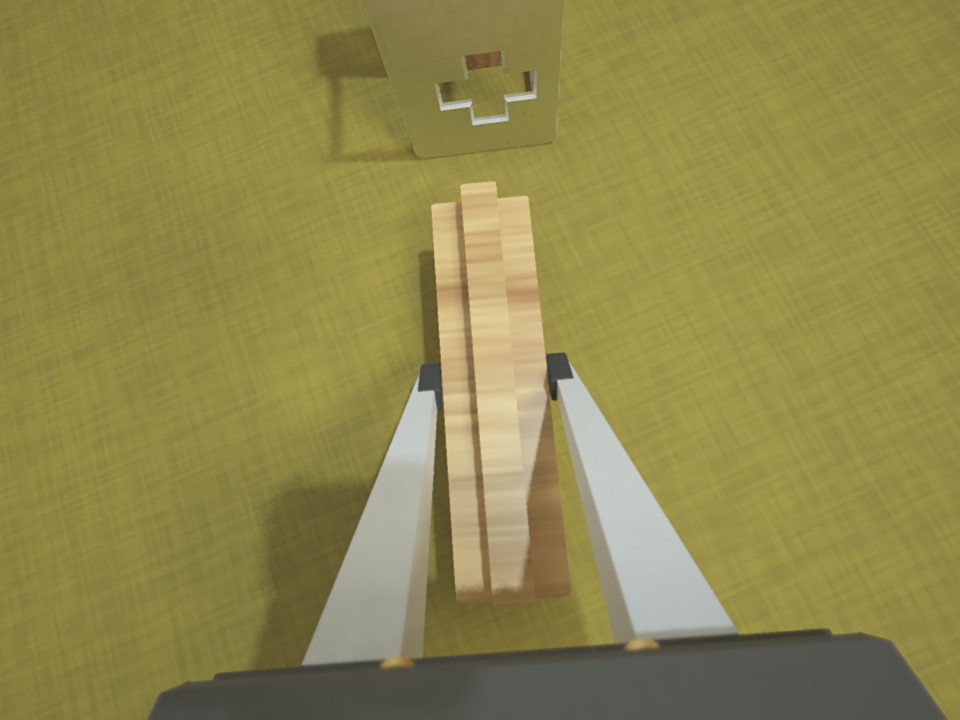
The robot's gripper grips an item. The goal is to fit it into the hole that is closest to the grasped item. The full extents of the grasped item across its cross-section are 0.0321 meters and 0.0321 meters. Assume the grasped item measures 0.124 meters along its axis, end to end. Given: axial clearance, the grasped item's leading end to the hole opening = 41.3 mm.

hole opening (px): (486, 91)
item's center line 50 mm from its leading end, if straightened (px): (492, 347)
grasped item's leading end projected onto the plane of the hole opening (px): (471, 102)

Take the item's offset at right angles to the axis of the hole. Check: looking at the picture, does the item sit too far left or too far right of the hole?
Too far left

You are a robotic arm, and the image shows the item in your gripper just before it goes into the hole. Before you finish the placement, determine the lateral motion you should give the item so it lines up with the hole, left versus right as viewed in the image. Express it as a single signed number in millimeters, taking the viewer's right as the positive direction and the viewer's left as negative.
+5.9 mm

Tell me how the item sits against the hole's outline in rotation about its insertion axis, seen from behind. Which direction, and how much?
Clockwise, 2.8 degrees

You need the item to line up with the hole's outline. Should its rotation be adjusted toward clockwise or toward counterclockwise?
It should be adjusted toward counterclockwise.

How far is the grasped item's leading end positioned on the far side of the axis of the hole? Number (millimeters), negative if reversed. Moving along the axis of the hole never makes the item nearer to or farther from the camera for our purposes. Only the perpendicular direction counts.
4.9

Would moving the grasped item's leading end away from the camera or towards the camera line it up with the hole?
towards
